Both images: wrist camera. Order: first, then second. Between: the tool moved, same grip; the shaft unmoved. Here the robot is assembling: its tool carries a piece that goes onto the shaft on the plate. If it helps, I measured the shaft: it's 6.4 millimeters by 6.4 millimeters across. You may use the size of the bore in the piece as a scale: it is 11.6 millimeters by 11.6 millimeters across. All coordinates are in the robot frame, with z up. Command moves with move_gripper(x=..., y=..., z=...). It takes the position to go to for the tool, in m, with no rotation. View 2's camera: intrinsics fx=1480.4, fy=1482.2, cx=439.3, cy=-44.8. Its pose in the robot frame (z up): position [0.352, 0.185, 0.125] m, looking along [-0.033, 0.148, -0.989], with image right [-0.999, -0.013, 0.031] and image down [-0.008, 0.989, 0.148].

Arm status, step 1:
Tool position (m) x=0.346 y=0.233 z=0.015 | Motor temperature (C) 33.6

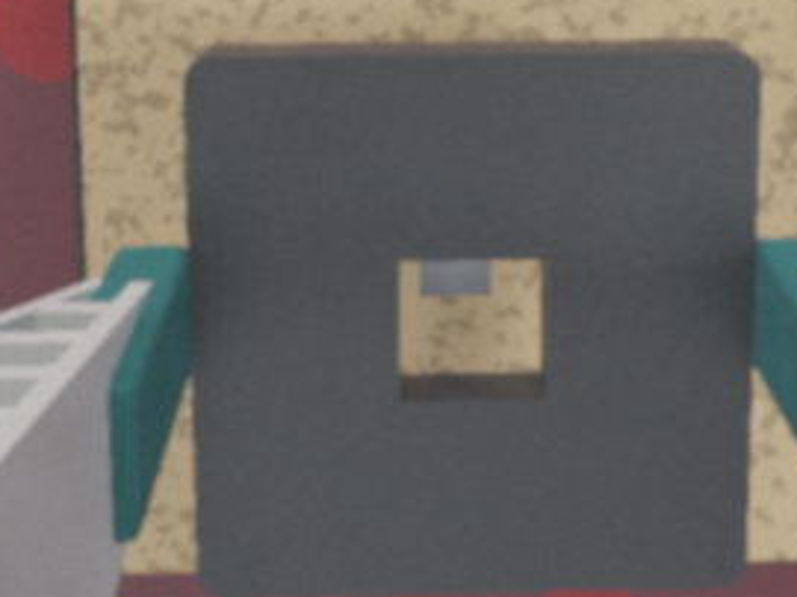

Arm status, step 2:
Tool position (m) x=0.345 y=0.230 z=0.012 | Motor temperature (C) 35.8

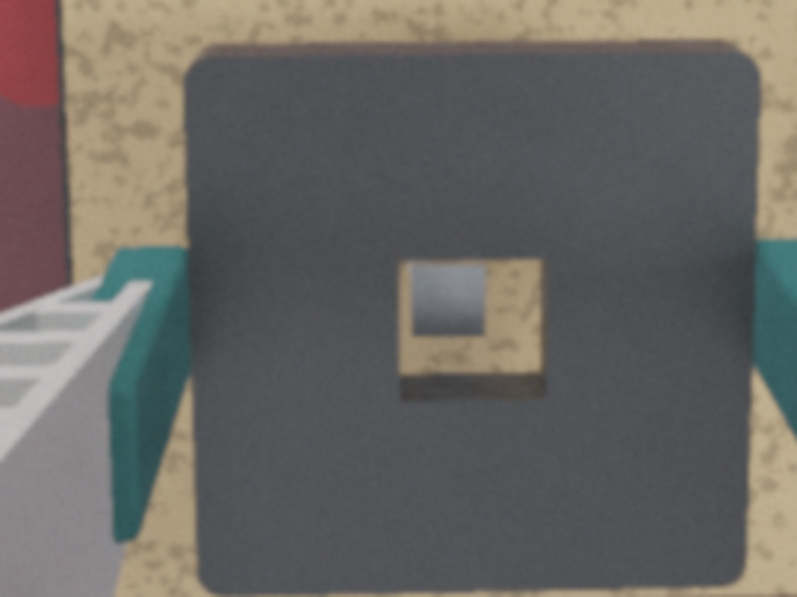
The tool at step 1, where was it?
x=0.346 y=0.233 z=0.015
